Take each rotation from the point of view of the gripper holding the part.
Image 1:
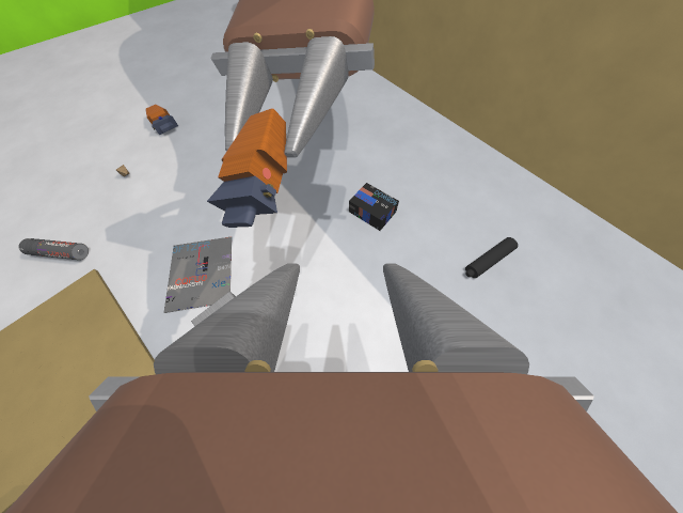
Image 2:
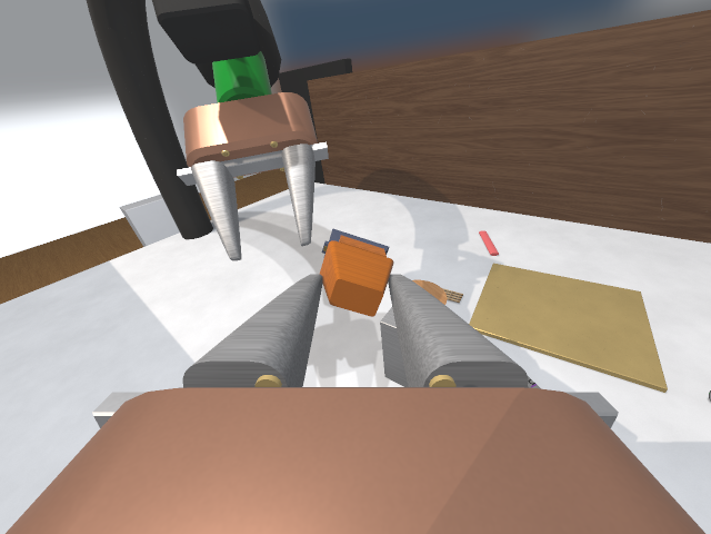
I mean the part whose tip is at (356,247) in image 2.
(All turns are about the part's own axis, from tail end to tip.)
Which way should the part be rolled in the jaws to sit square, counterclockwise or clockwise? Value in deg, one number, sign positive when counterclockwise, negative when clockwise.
18.3
